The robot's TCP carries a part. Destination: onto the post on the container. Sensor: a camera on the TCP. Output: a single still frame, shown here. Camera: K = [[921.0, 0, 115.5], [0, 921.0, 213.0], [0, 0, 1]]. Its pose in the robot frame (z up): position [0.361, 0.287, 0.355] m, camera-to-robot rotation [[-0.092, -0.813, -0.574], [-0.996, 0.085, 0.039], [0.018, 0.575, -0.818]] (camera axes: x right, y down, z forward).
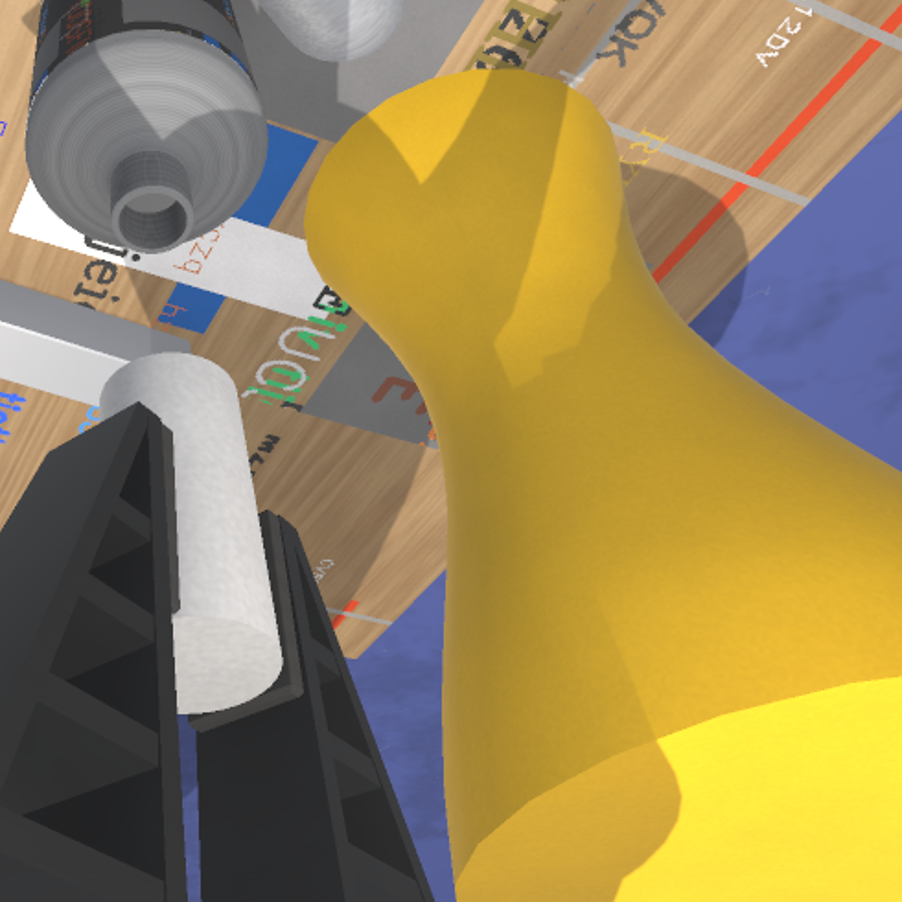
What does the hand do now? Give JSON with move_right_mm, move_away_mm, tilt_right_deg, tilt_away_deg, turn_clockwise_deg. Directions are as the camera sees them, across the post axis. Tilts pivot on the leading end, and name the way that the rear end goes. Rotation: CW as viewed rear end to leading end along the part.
{"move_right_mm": 0.0, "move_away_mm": -0.2, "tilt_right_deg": 0, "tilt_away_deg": 0, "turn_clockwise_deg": 0}
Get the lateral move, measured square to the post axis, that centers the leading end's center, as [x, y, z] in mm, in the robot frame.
[0.2, 0.0, 0.0]
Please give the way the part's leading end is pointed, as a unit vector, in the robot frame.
[0.00, 0.00, -1.00]
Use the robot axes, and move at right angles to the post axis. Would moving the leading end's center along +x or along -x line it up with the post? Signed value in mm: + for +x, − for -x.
+0.2
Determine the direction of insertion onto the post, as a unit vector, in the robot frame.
[0.00, 0.00, -1.00]
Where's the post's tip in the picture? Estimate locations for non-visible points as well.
(152, 221)
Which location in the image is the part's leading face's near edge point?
(164, 350)
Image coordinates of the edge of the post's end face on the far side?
(155, 254)
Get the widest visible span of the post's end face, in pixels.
84 px
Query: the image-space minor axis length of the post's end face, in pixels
68 px
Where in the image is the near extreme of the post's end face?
(149, 186)
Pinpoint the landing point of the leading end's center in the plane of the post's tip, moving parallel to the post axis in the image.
(152, 223)
